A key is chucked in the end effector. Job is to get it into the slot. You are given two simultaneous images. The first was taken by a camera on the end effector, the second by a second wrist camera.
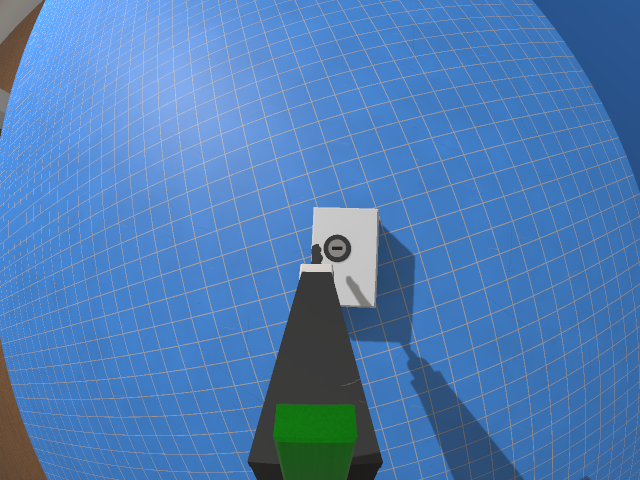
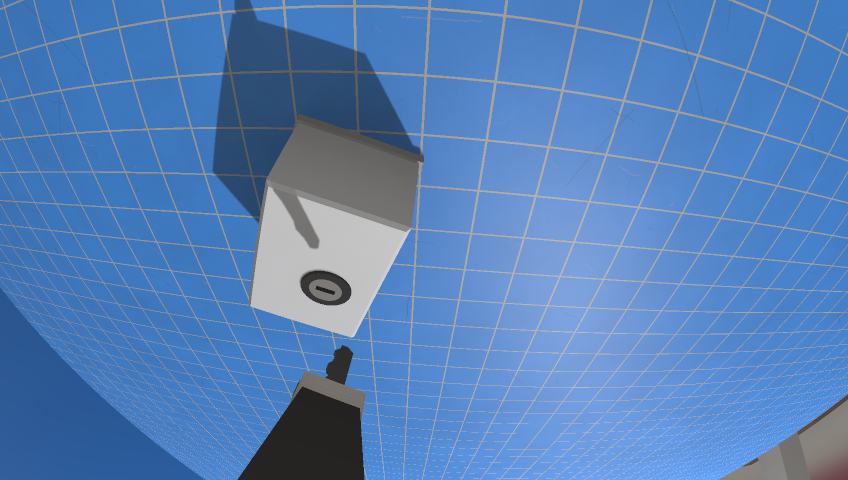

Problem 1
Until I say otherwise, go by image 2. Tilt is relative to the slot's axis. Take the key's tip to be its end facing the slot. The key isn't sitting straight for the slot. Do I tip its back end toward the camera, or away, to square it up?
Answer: Away
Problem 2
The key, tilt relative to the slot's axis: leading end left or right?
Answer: Right
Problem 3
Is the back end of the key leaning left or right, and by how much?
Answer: Left, 5°
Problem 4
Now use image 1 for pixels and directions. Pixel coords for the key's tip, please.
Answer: [317, 245]
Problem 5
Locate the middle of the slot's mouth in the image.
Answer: [337, 248]
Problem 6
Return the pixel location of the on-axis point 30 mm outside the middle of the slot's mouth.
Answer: [334, 243]
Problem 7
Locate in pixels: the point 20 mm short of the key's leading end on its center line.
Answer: [317, 260]
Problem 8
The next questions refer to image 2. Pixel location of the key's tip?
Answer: [344, 348]
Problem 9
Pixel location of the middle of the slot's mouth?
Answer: [325, 290]
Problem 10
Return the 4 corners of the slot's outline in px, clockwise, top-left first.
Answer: [316, 285], [335, 291], [334, 295], [315, 289]
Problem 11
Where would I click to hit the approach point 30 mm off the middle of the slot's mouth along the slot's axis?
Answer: [308, 357]
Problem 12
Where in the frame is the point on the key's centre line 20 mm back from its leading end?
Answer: [335, 374]
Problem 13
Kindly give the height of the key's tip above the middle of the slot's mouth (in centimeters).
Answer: 2.29 cm
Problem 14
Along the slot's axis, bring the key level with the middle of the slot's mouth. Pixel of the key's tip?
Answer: [354, 298]
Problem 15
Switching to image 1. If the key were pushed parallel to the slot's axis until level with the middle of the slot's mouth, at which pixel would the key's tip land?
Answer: [321, 248]
